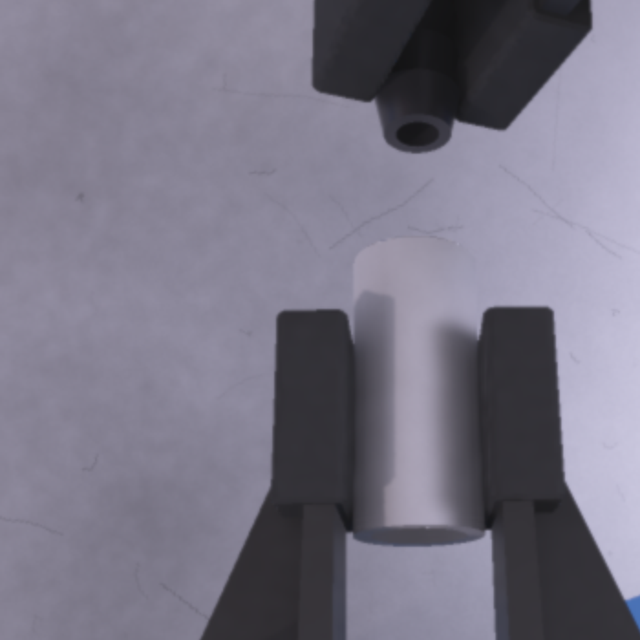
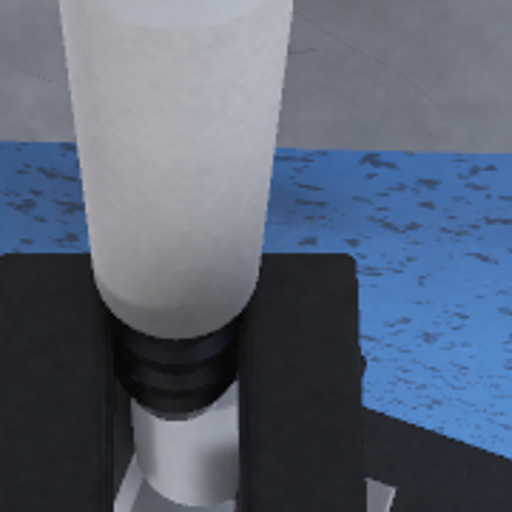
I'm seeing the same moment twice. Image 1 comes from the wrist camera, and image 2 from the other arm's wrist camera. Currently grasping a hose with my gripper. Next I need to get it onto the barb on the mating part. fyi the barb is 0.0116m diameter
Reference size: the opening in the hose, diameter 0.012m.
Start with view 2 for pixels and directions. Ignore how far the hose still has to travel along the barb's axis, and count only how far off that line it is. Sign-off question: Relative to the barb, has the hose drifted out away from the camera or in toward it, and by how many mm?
Out away from the camera, 9.5 mm

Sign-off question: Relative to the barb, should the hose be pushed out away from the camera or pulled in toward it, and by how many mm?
In toward the camera, 9.5 mm
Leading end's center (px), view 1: (414, 262)
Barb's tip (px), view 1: (417, 134)
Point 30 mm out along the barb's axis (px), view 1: (421, 348)
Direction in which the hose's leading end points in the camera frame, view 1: [-0.02, -0.95, 0.32]
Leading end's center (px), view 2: (204, 336)
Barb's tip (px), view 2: (176, 375)
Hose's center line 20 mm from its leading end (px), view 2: (201, 399)
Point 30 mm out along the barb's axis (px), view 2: (176, 467)
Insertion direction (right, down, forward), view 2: [0.00, -0.35, -0.94]
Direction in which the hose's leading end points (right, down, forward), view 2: [0.00, -0.35, -0.94]
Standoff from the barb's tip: 13.8 mm
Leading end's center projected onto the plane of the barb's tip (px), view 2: (206, 283)
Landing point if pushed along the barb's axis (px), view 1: (413, 174)

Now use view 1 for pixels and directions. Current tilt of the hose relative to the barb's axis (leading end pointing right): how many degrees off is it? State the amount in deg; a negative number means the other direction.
0.0
